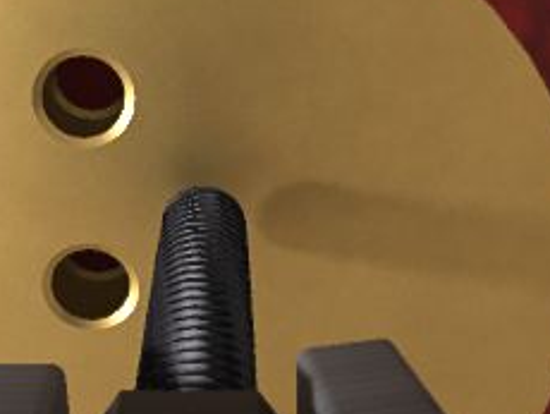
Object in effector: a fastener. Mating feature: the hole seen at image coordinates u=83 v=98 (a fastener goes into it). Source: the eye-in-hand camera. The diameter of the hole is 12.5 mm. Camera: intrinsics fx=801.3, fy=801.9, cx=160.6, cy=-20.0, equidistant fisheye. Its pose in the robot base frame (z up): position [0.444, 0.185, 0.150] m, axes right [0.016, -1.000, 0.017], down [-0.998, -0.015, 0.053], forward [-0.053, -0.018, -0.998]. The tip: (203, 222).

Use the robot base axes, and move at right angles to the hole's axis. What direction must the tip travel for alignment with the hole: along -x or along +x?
+x
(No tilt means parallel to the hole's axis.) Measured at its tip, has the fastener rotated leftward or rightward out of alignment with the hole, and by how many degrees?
Rightward, 5°
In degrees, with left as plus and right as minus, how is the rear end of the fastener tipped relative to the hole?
+5°
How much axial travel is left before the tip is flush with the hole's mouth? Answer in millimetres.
Can't tell exactly when looking along the axis: roughly 3 to 16 mm. A side view would help.
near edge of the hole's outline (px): (83, 56)
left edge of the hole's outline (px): (40, 97)
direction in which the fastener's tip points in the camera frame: [0.07, -0.16, 0.99]
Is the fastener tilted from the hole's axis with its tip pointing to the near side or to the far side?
near side
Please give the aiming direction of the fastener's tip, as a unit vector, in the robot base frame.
[0.10, -0.08, -0.99]
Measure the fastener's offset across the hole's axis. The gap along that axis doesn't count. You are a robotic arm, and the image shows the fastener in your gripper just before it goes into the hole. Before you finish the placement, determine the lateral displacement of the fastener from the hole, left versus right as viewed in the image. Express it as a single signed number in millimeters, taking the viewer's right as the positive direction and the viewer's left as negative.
+17.6 mm
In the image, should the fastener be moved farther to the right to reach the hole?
No
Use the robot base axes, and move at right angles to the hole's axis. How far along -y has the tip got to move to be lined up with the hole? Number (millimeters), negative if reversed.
-17.4
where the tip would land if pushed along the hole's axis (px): (199, 202)
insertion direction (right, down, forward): [-0.02, -0.05, 1.00]
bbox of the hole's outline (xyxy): [40, 56, 125, 139]
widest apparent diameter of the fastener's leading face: 83 px
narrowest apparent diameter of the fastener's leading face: 73 px
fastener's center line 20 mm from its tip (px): (200, 297)
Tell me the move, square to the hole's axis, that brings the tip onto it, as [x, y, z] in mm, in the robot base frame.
[15.7, 17.4, 0.0]
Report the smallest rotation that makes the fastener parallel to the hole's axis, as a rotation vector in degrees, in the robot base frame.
[5, 6, 0]
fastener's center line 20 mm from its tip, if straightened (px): (215, 281)
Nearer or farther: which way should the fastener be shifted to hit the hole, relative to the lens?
Nearer
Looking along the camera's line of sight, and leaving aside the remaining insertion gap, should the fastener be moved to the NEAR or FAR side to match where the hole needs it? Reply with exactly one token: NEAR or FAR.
NEAR
